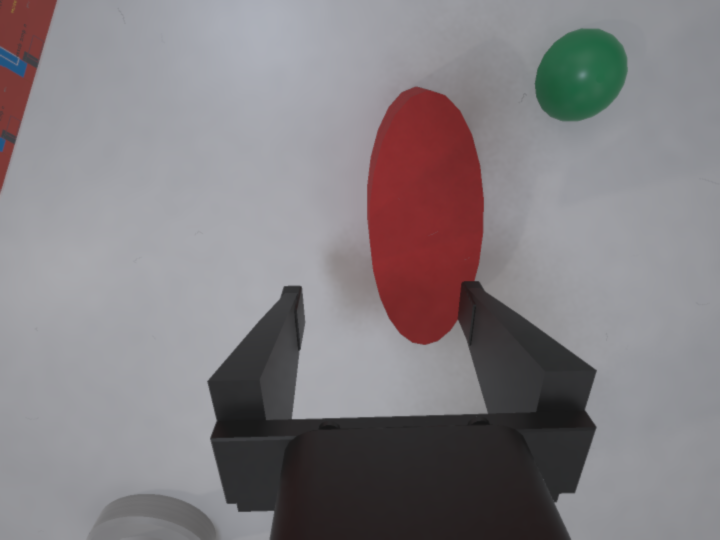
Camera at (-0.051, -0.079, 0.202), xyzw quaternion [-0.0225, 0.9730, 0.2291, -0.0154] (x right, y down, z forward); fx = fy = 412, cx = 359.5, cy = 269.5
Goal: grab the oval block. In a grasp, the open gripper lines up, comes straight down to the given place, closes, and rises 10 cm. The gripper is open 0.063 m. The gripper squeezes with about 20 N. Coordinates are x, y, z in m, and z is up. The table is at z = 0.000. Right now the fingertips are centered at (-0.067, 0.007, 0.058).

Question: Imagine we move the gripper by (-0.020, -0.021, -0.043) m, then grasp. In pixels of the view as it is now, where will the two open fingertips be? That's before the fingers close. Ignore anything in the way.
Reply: (355, 222) and (486, 219)

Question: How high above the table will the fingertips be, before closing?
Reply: 0.015 m

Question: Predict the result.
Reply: It's held firmly, and lifts cleanly.

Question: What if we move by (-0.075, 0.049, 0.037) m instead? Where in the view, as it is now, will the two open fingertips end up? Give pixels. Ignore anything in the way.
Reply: (490, 470) and (653, 465)

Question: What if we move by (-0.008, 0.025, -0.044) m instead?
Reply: (327, 301) and (446, 298)
